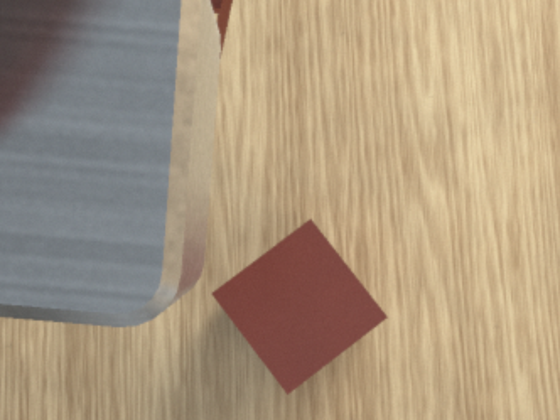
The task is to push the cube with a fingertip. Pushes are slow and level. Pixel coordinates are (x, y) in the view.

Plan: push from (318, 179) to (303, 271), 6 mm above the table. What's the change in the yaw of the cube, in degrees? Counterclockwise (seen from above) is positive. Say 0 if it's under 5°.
0
